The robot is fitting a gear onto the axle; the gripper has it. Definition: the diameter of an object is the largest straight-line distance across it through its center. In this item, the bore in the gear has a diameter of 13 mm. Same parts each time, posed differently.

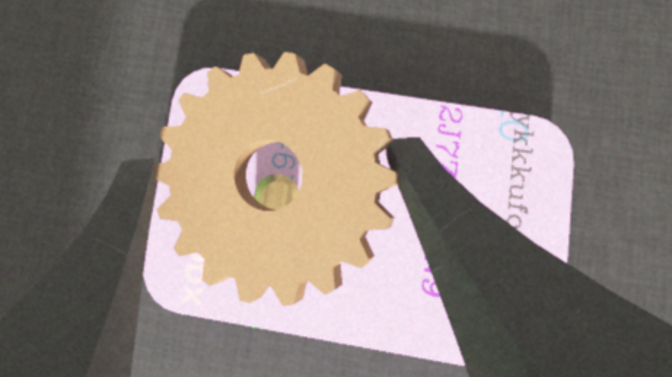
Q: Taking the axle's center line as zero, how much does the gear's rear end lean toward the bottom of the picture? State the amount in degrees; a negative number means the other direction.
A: 1
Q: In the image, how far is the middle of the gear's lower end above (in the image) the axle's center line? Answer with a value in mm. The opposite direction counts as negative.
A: 3.7
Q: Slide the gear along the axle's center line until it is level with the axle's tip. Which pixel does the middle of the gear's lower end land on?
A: (274, 183)

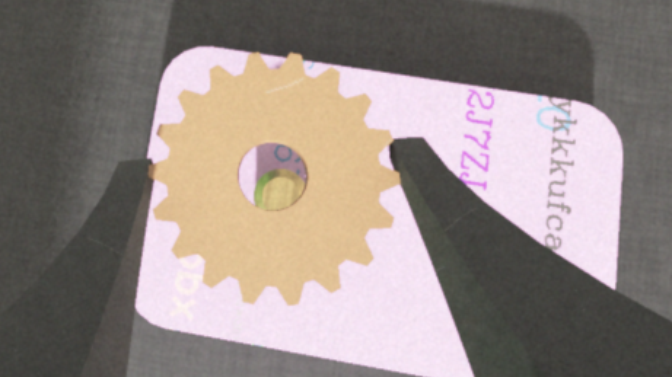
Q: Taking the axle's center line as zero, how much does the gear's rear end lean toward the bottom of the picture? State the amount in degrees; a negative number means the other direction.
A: 0
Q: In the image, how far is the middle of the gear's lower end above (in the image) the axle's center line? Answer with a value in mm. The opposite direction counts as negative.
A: 3.8
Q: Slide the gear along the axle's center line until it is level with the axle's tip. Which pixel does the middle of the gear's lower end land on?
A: (270, 179)

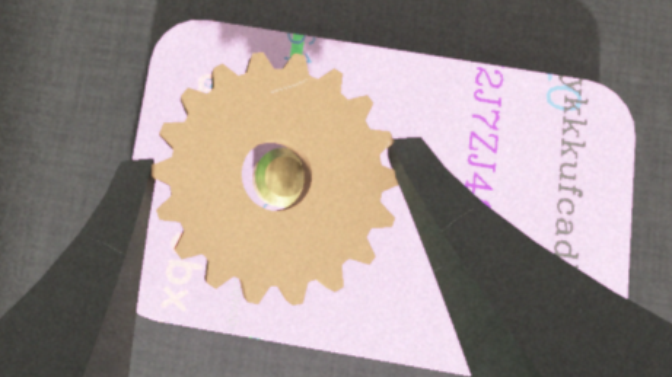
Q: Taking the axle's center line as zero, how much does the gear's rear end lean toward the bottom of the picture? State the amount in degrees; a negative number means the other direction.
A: 0
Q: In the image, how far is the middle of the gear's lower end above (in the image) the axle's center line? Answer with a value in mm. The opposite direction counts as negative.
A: -0.3
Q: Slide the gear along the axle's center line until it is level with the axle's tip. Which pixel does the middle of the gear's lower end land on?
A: (266, 177)

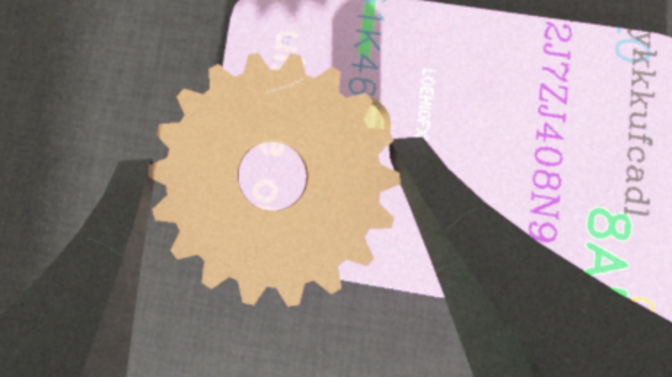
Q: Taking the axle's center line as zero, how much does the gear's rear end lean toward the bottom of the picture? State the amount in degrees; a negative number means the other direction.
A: 0
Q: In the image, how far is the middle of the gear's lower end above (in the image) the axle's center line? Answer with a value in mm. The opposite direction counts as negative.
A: -12.2
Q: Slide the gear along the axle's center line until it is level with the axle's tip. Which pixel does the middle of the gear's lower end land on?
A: (270, 178)

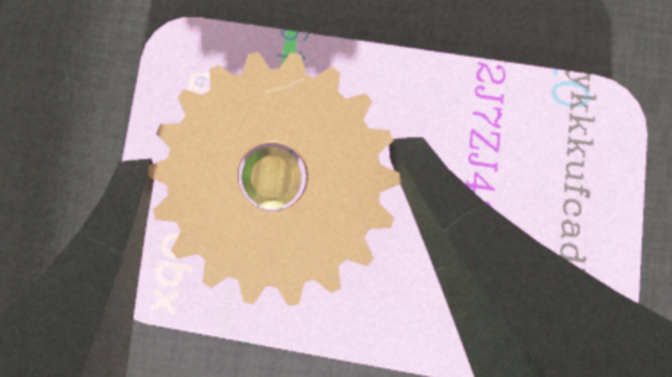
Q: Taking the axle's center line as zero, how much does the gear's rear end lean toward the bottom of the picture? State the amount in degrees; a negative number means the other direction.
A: 0
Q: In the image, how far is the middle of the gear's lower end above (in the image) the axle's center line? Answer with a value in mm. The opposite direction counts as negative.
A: 0.0
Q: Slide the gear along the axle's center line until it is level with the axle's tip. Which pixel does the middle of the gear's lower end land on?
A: (271, 177)

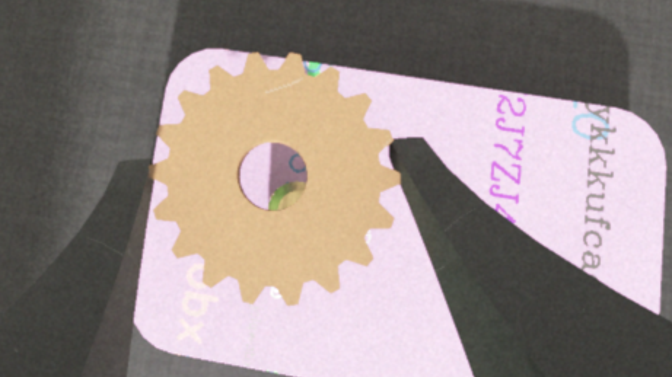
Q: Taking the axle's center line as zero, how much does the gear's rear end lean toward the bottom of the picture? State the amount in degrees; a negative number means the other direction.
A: 0
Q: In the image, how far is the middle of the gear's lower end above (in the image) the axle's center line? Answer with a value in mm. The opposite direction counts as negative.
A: 7.0
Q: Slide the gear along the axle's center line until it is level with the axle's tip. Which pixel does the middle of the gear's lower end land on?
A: (272, 177)

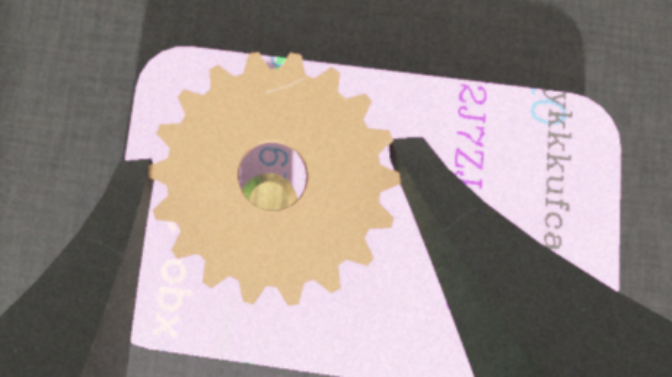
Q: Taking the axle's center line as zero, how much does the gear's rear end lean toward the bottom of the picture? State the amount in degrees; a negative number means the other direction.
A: 1
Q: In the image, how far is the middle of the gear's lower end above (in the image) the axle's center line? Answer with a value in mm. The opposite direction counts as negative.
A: 5.0
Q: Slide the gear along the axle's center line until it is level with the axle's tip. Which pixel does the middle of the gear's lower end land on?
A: (268, 178)

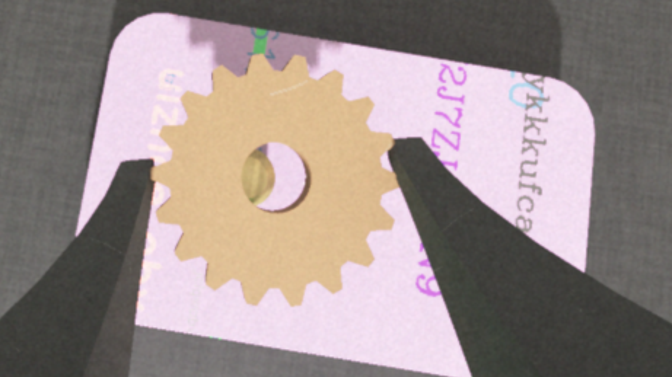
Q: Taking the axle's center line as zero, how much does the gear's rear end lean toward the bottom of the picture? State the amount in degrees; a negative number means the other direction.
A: 2
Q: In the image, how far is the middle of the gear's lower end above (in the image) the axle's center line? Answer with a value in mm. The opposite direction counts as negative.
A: 0.4
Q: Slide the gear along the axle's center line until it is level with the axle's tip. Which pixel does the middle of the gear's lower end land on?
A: (266, 175)
